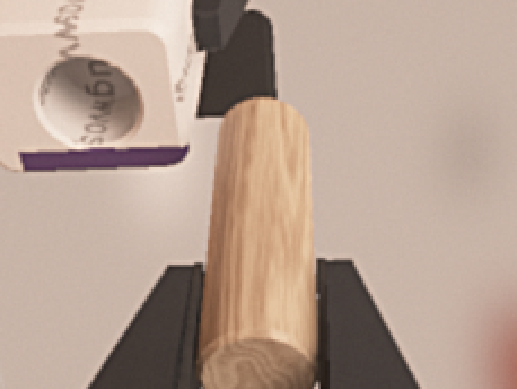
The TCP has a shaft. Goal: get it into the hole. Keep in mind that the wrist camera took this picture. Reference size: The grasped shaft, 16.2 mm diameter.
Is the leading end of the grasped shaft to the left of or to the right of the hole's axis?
Right
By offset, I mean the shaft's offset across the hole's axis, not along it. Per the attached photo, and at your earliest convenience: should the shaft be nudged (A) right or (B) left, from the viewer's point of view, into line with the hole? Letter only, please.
B
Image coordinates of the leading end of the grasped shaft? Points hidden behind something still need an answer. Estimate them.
(263, 135)
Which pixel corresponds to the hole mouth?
(89, 105)
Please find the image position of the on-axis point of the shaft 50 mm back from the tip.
(259, 329)
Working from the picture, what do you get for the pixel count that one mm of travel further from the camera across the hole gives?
4.9
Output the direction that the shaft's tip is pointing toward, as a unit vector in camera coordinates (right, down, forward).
[-0.02, -0.63, 0.78]
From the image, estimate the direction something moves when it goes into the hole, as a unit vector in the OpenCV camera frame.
[0.00, -0.63, 0.78]
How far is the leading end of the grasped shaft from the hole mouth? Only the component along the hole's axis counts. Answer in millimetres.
1.3 mm
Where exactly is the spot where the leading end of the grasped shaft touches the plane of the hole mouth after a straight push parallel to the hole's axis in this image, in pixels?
(263, 131)
